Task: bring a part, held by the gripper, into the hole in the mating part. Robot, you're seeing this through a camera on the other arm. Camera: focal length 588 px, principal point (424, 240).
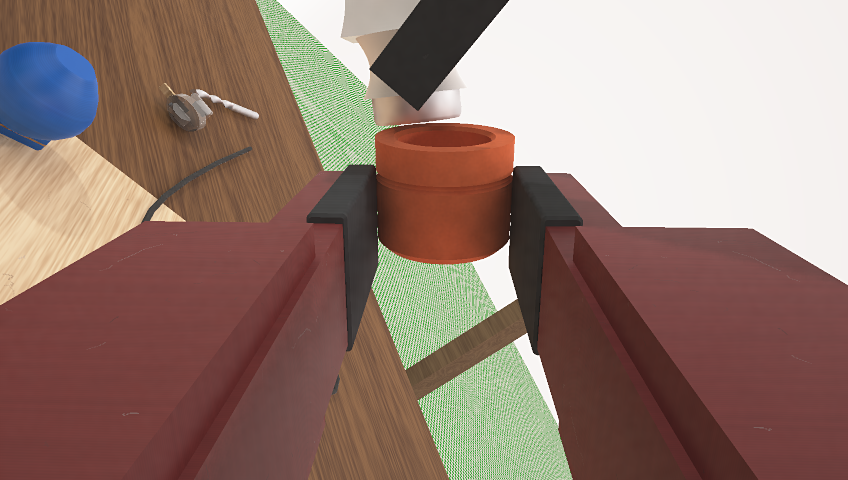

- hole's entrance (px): (444, 135)
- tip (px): (418, 120)
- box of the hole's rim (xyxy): [397, 126, 491, 146]
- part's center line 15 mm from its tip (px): (410, 50)
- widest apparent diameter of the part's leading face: 83 px
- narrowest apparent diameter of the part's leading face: 4 px
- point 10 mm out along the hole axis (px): (445, 87)
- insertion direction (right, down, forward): [0.00, 0.93, 0.37]
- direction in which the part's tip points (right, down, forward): [0.11, 0.96, 0.24]
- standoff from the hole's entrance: 2 mm
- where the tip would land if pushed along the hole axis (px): (418, 128)
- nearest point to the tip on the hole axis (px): (444, 127)
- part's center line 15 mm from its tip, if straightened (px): (418, 50)

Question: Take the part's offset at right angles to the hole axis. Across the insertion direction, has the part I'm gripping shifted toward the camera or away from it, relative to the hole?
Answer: It has shifted away from the camera.

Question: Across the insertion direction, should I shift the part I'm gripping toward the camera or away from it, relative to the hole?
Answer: I should shift it toward the camera.

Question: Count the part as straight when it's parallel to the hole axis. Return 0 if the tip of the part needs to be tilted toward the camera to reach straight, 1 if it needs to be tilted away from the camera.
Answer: 1

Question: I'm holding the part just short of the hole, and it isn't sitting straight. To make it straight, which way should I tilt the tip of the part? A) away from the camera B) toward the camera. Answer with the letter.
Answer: A
